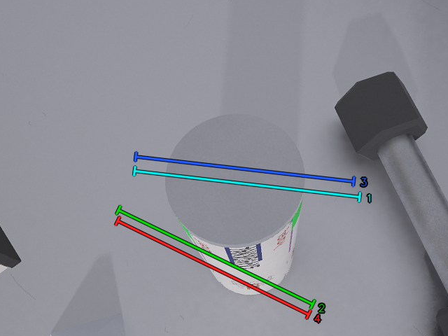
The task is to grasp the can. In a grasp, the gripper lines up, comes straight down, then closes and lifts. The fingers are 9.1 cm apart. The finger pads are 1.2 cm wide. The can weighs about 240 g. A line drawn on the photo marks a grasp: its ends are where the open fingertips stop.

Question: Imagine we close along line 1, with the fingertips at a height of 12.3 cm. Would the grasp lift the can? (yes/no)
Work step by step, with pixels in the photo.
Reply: Open fingertips: (134, 171) and (359, 197)
Way in: clear.
The fingers overlap it by 1.1 cm from their tips.
Width at the pads: 5.2 cm
Once gripped, the pads press on it head-on.
Weight: about 240 g
Center of mass: (244, 223), 0.1 cm horizontally from the middle of where it's gripped
The pads can hold that.
Answer: yes
